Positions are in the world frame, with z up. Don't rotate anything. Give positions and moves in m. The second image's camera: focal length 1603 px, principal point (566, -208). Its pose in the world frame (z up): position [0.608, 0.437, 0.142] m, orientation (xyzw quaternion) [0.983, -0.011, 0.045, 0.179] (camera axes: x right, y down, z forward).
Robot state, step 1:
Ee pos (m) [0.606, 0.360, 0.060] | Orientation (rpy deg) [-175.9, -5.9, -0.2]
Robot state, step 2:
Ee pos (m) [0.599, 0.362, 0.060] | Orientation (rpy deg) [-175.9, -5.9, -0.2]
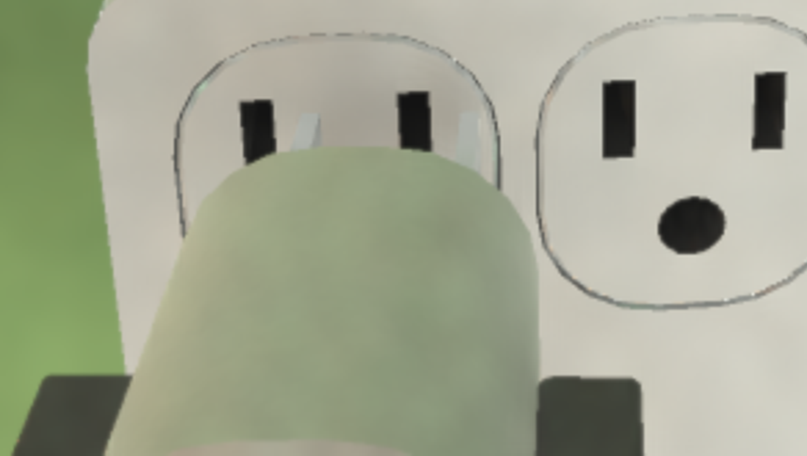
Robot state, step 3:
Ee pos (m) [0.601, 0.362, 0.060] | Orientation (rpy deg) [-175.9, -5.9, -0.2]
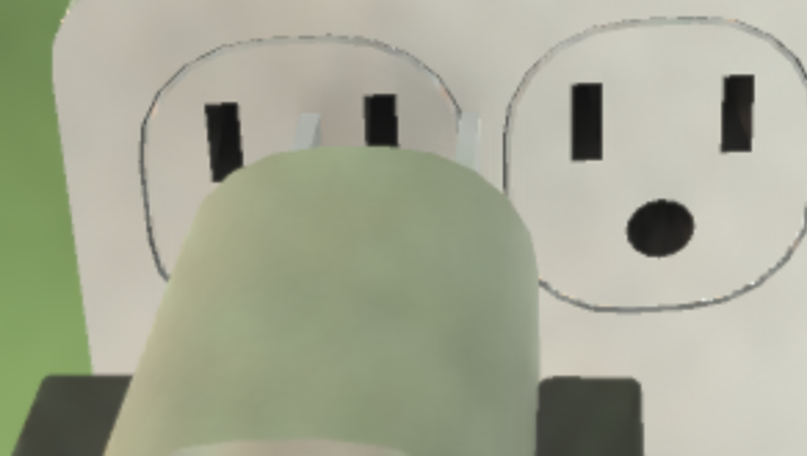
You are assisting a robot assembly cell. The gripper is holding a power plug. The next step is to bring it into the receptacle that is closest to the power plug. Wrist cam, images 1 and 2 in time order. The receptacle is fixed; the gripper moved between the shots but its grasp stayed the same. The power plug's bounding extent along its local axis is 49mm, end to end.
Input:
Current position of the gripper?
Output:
[0.601, 0.362, 0.060]
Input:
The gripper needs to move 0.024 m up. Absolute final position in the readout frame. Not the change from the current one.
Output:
[0.601, 0.362, 0.084]
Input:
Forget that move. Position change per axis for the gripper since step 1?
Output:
[-0.005, 0.002, 0.000]
